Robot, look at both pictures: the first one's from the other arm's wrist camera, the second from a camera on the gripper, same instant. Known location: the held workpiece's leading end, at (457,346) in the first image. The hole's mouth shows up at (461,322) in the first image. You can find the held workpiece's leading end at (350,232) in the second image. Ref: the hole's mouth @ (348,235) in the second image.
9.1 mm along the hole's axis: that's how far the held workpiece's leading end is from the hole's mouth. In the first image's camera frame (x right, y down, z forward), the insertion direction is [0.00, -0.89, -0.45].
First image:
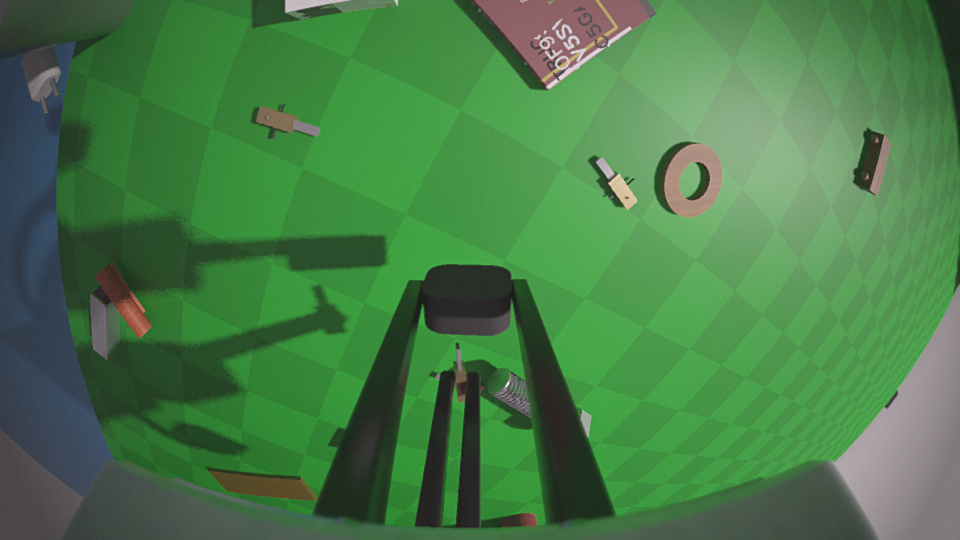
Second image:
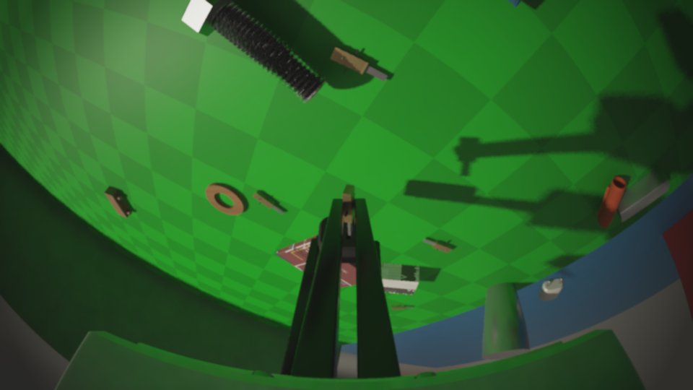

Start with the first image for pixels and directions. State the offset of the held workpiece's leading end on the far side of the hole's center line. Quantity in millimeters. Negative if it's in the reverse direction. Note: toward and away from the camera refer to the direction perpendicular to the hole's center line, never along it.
-3.8

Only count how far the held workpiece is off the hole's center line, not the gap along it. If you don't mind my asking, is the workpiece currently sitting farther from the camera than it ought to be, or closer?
closer

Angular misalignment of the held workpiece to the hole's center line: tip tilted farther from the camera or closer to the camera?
closer

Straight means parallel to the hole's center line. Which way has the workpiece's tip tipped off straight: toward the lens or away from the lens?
Toward the lens, by 7°.

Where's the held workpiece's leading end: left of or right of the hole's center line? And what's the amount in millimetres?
2.0 mm left

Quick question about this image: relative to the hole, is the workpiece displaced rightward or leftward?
It's displaced leftward.

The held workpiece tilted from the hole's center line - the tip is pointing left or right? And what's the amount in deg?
1° left

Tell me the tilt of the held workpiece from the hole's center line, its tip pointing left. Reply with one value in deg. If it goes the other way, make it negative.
1

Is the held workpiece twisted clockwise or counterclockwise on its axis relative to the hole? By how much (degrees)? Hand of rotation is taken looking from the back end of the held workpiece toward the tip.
Unclear from this view: somewhere between 30° clockwise and 8° counterclockwise. A closer look or another angle would help.

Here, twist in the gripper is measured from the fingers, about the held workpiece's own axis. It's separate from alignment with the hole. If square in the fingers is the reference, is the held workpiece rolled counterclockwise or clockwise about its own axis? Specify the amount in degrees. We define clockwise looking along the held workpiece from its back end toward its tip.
Can't tell exactly from this view: probably between 27° clockwise and 11° counterclockwise. I'd look again from closer, or from another side.
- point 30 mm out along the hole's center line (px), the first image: (463,375)
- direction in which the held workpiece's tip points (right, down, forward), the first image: [-0.01, -0.83, -0.55]
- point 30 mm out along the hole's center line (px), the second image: (346,205)
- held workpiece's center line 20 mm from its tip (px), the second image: (349,209)
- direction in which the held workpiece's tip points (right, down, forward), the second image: [0.04, 0.76, 0.65]
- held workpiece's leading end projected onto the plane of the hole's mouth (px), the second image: (350,241)
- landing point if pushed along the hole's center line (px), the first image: (457,328)
